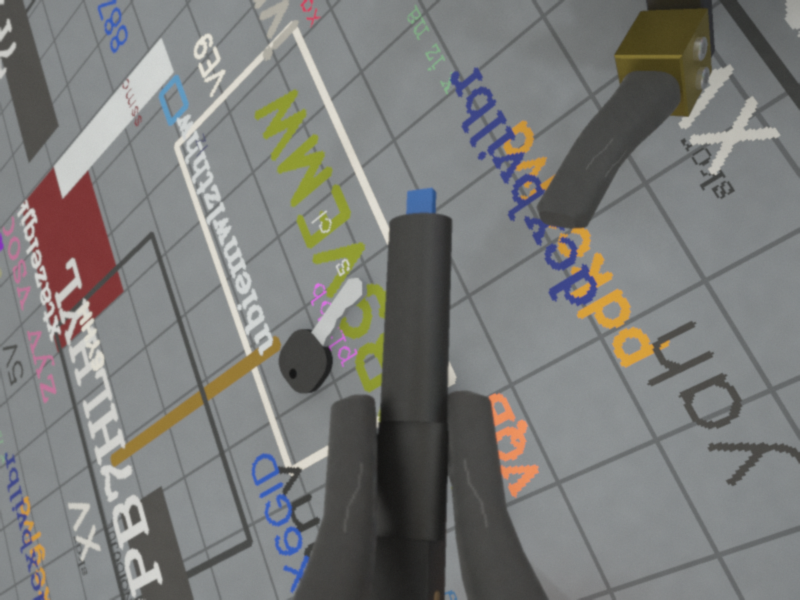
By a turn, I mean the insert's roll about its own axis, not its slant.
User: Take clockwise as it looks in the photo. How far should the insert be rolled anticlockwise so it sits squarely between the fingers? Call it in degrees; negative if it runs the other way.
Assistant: -23
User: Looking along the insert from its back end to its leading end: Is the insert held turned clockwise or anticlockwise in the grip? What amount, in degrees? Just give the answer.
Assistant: anticlockwise, 23 degrees
